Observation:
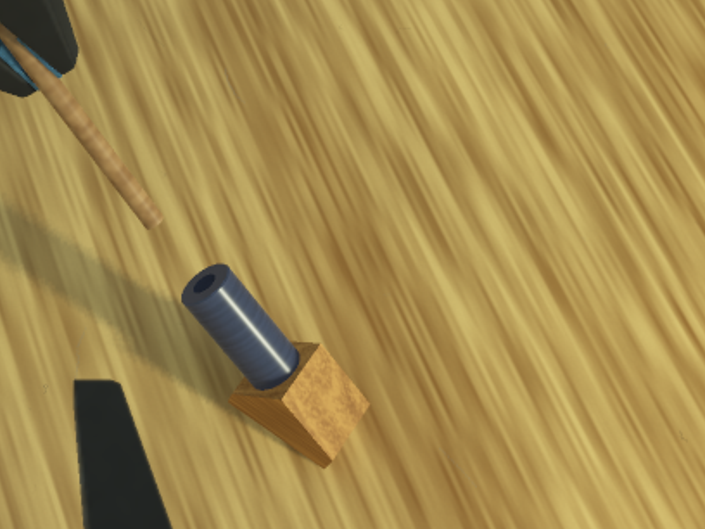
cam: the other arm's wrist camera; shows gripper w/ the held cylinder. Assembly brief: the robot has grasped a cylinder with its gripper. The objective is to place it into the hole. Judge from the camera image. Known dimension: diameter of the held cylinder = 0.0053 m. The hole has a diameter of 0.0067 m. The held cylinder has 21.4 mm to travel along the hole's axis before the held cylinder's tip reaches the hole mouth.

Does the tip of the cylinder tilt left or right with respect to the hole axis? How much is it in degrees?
2° left

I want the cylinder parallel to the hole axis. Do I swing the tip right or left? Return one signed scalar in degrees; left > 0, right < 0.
-2

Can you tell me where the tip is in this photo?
[154, 222]

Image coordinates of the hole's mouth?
[204, 283]

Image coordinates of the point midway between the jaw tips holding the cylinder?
[52, 75]

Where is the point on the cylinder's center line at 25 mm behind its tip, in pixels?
[96, 145]

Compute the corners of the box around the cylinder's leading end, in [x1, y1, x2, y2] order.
[145, 214, 163, 229]

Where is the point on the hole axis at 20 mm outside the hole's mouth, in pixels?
[157, 227]

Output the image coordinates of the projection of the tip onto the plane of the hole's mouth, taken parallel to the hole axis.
[205, 282]
